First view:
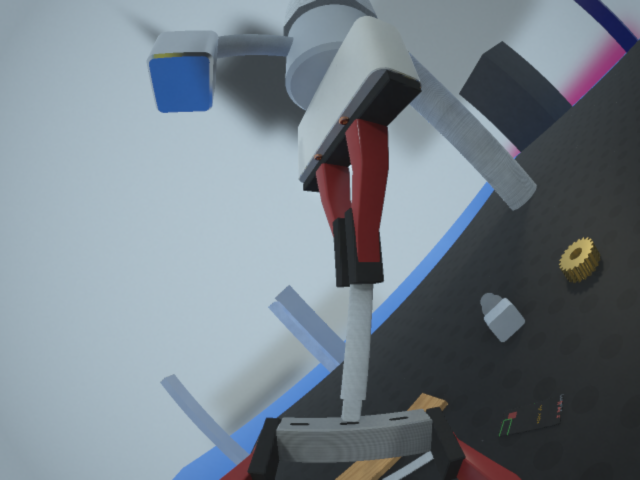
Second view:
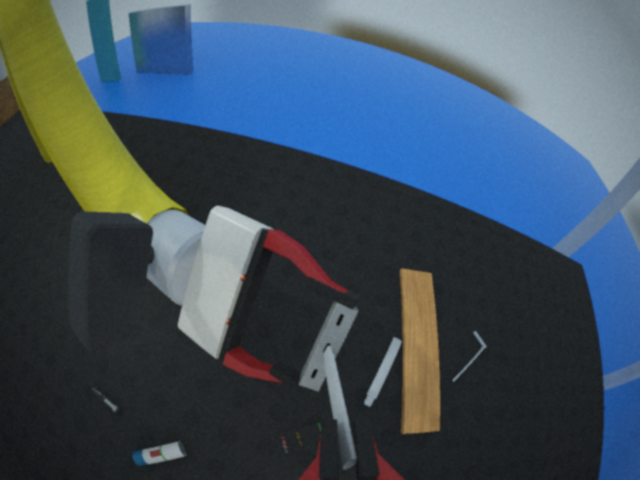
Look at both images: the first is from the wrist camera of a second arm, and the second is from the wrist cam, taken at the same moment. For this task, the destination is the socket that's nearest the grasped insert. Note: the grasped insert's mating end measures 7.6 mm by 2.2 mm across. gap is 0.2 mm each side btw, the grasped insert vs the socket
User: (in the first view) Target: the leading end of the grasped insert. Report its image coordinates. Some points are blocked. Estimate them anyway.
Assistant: [350, 420]
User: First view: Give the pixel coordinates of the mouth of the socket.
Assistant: [349, 423]
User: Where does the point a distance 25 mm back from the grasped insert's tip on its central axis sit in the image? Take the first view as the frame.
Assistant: [356, 362]
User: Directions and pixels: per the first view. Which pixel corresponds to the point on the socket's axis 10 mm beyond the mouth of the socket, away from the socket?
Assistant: [348, 401]
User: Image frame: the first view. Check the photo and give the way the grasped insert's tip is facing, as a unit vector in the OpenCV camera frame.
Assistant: [-0.10, 0.90, -0.42]
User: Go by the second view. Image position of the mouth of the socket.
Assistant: [326, 348]
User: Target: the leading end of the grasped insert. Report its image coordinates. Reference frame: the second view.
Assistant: [327, 350]
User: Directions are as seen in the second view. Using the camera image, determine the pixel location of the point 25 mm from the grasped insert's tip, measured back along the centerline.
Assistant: [332, 379]
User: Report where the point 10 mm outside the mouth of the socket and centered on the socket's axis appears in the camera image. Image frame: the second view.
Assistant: [326, 356]
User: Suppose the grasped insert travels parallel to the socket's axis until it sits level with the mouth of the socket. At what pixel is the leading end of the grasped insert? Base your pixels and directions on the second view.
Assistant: [327, 349]
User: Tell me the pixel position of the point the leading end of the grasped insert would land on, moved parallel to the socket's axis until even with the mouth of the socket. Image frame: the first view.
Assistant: [350, 422]
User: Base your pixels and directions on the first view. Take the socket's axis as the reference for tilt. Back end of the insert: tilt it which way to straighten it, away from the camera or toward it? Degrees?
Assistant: Toward the camera, 11°
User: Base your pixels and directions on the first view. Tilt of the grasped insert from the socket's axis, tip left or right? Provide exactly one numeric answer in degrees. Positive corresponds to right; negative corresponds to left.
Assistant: -7
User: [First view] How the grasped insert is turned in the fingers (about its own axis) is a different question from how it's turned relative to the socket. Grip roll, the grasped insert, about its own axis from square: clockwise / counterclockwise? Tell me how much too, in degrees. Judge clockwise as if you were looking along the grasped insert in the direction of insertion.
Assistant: 25 deg clockwise
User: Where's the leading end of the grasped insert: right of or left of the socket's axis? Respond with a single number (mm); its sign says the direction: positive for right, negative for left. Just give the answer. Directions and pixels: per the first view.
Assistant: 0.5
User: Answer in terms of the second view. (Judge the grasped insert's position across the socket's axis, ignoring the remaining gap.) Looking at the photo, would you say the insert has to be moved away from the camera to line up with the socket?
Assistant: No
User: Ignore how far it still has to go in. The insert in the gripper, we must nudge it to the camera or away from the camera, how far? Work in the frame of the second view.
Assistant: To the camera, 0.7 mm.
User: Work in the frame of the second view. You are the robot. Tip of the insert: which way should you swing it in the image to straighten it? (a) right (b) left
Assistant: a
